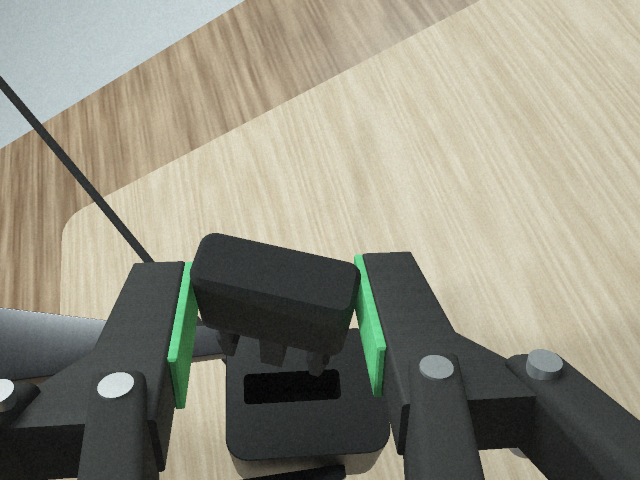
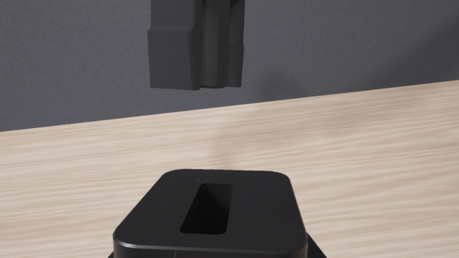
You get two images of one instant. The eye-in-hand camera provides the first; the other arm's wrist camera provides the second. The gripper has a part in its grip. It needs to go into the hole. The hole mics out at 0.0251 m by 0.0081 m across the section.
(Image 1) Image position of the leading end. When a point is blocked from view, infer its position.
(275, 349)
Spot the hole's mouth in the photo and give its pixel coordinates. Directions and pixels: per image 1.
(292, 386)
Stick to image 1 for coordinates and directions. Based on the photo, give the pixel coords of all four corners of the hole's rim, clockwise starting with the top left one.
(243, 374), (338, 368), (341, 398), (243, 404)
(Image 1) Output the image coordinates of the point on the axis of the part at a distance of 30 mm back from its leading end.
(275, 295)
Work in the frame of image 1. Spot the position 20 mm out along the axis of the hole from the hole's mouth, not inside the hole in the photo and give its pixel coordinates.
(292, 359)
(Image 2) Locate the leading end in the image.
(202, 87)
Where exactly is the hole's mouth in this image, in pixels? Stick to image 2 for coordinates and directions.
(211, 204)
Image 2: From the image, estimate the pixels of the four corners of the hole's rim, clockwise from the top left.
(201, 183), (234, 184), (225, 235), (177, 233)
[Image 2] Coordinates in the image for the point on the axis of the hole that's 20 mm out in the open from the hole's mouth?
(210, 107)
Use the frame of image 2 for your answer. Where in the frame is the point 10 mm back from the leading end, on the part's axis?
(203, 30)
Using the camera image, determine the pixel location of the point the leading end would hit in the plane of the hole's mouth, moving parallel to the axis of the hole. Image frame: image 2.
(203, 212)
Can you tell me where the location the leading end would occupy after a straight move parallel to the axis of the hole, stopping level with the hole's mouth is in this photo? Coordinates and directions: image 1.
(277, 383)
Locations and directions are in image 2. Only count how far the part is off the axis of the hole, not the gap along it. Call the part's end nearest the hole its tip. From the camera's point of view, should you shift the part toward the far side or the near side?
The far side
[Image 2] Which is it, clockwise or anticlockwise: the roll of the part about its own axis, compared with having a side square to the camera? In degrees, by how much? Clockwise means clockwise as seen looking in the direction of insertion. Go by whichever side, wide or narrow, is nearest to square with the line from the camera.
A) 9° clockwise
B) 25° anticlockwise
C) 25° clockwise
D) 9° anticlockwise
C
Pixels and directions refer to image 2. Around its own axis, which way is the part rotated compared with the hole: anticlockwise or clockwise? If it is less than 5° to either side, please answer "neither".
Clockwise
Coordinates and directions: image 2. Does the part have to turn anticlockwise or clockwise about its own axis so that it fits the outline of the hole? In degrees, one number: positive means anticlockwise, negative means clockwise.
16
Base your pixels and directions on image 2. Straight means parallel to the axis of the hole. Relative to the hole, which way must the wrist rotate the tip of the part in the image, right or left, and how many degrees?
Right, 2 degrees
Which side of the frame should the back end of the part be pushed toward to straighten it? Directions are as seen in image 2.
Left
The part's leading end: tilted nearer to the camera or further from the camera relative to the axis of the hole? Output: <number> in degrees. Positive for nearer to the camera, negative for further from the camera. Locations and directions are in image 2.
1
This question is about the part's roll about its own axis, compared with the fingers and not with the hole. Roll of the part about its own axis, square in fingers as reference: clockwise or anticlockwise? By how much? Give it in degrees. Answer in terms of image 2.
Clockwise, 16°
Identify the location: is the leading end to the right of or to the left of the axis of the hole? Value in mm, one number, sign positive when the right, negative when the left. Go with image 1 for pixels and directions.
-3.9
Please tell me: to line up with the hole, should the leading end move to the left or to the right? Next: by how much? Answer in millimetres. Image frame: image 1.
Right, 3.9 mm
